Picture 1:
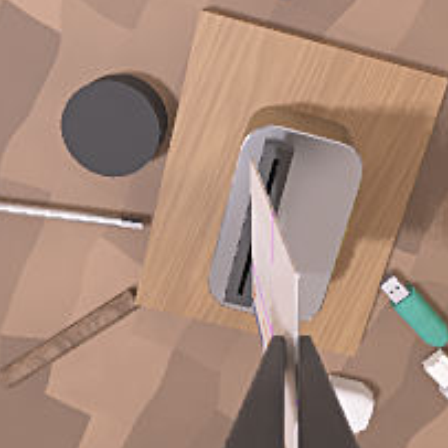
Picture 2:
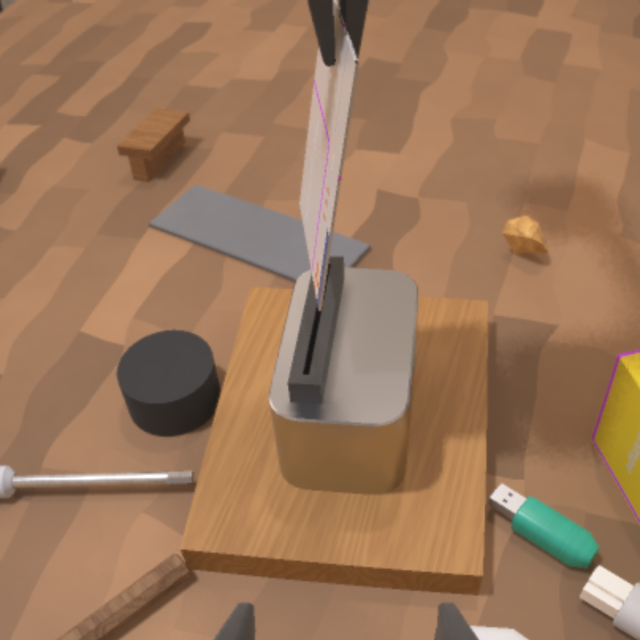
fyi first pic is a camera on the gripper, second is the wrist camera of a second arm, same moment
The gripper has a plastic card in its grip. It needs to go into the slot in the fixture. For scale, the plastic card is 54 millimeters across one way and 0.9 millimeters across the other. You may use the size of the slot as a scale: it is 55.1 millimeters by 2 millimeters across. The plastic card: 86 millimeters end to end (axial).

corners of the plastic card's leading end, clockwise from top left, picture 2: (299, 206), (302, 206), (320, 307), (317, 307)
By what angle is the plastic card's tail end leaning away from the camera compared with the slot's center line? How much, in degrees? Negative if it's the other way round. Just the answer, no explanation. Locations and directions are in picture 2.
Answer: -2
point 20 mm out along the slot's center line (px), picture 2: (314, 271)
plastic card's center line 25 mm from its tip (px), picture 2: (317, 193)
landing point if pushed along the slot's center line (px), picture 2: (313, 303)
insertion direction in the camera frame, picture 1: [-0.01, -0.31, 0.95]
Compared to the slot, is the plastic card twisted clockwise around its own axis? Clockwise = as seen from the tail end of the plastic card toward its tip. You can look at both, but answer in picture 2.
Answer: no
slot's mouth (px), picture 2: (317, 315)
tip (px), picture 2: (309, 253)
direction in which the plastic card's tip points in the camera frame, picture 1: [-0.16, -0.34, 0.92]
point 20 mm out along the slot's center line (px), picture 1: (255, 249)
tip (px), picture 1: (253, 235)
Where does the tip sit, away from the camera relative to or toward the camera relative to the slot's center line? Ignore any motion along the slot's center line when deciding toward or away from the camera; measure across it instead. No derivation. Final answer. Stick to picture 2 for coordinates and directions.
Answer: away
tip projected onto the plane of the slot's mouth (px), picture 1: (255, 213)
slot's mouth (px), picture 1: (257, 229)
